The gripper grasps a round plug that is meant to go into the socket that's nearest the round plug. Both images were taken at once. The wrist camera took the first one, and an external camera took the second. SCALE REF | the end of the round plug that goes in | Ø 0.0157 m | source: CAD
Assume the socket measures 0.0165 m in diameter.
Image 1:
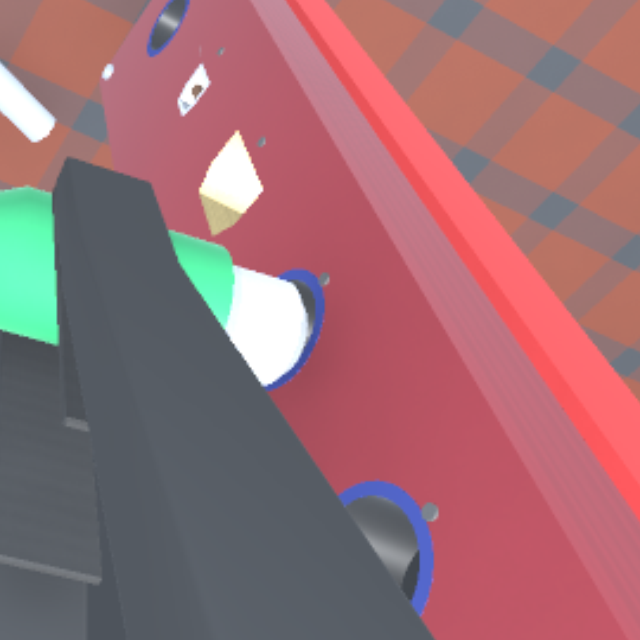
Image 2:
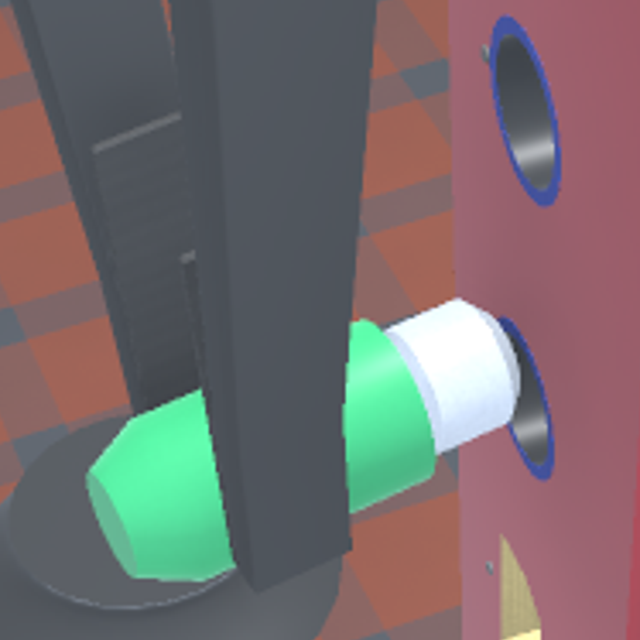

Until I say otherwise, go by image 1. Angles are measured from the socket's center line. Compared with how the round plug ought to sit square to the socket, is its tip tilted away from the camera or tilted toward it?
Toward it
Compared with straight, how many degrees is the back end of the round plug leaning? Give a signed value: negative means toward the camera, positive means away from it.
+6°
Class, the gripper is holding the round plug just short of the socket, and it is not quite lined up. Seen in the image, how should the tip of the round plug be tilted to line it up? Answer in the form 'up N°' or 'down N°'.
down 8°
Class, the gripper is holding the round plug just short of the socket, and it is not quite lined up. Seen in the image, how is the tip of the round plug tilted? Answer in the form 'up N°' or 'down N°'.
up 8°
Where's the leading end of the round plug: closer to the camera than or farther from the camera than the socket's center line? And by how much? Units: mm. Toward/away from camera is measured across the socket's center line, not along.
Closer, 6 mm
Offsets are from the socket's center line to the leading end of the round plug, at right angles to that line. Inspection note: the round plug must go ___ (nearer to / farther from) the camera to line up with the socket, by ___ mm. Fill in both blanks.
Farther from, 6 mm
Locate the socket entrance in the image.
(278, 329)
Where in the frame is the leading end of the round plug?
(286, 337)
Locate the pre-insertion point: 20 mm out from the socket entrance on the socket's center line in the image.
(171, 279)
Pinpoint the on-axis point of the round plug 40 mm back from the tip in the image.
(30, 262)
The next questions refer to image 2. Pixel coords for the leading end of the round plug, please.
(496, 354)
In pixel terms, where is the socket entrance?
(522, 399)
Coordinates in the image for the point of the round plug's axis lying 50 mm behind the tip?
(115, 523)
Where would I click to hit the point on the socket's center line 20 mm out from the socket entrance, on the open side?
(364, 444)
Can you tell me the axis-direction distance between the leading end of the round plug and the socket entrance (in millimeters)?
2 mm
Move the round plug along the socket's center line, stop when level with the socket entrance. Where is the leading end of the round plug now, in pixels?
(514, 349)
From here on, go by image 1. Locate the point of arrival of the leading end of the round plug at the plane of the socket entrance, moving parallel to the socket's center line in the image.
(299, 342)
